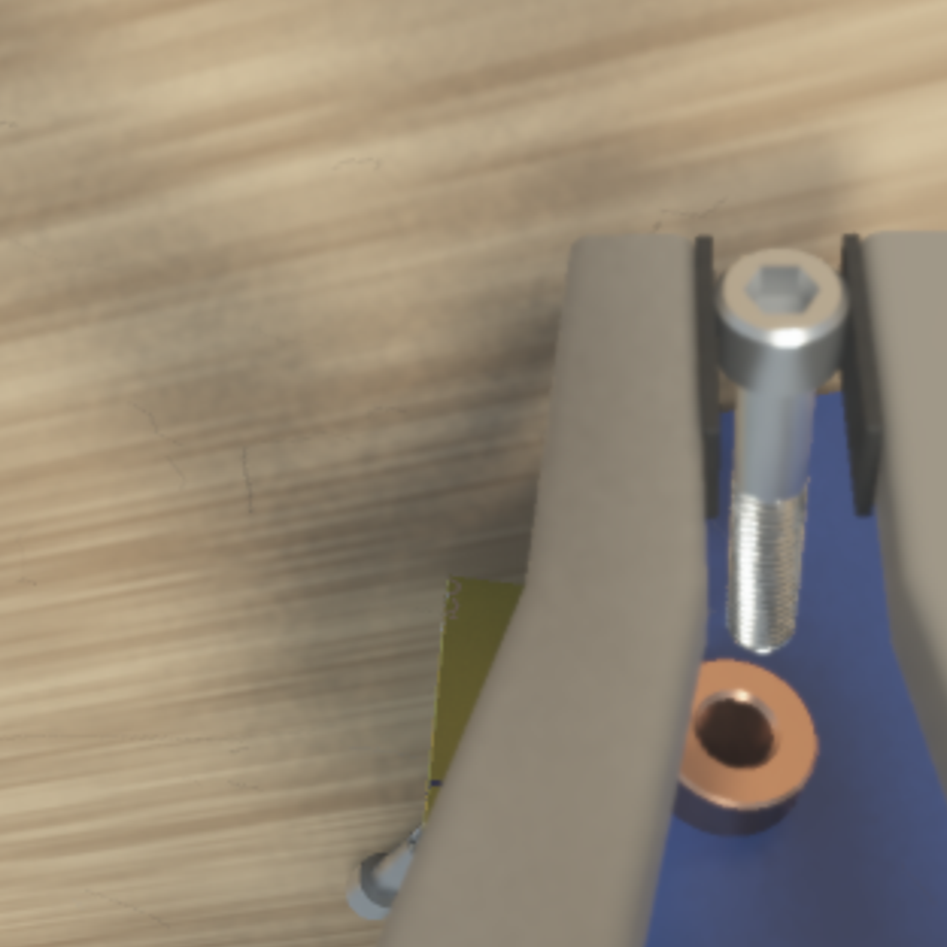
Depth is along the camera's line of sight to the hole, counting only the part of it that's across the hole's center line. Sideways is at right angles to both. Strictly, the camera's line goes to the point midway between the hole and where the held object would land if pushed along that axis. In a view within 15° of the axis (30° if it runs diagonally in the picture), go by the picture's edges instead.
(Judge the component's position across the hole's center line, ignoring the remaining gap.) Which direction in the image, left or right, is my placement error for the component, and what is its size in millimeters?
Left, 2 mm
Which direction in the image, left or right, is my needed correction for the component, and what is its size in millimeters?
Right, 2 mm
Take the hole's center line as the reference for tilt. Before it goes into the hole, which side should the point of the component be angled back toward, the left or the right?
It should be angled back toward the left.
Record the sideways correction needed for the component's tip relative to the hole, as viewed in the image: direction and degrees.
Left, 12°
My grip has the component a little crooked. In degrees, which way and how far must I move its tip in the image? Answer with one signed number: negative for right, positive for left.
12°
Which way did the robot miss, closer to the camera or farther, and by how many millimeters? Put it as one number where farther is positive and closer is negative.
+3 mm
